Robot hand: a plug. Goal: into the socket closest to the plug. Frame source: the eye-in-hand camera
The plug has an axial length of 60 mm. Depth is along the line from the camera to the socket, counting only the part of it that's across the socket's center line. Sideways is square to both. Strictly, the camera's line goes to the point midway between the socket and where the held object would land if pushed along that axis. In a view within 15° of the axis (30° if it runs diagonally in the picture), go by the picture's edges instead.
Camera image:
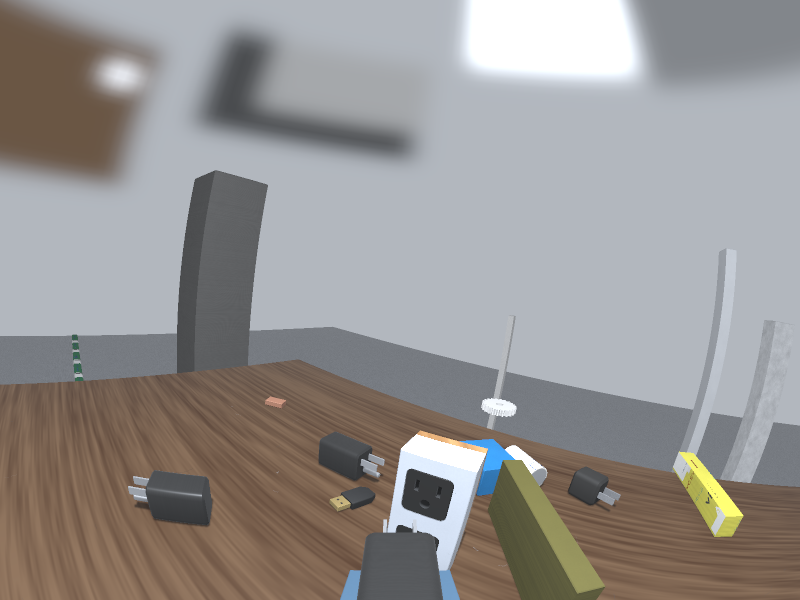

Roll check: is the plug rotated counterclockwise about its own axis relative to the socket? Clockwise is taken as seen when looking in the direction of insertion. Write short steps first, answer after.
Across its leading end, its midline runs from [384, 532] to [415, 532]
Matched to the socket, that would run from [384, 530] to [415, 533]
So it's rolled about 8° counterclockwise
So: Yes

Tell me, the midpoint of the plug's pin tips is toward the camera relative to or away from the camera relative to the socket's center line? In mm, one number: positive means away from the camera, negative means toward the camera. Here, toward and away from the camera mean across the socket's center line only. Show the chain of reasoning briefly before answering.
Leading end at [399, 532], socket at [426, 496]
Gap along the axis ≈ 36.8 mm
Pushed straight in, it lands at [428, 494]
Its miss has a component of 3.0 px toward the camera
Scale that way ≈ 1.42 px/mm
Offset = 3.0 / 1.42 = 2.1 mm
So: -2.1

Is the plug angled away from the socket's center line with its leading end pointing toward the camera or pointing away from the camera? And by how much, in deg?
Away, 12 degrees

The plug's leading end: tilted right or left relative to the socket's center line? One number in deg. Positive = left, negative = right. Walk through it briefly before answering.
Leading end at [399, 532]
30 mm back along its center line: [399, 578]
If it were straight, that would be at [367, 572]
The difference has a component of 28.7 px right
At about 2.56 px/mm, that's 28.7 / 2.56 = 11.2 mm
Its back end leans asin(11.2 / 30) = 22° that way, so its leading end points left
So: +22

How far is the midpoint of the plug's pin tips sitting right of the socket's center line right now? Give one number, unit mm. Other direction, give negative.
+0.4
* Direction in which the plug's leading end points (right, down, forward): [0.00, 0.00, 1.00]
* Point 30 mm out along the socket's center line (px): [403, 526]
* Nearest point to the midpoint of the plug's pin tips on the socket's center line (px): [397, 534]
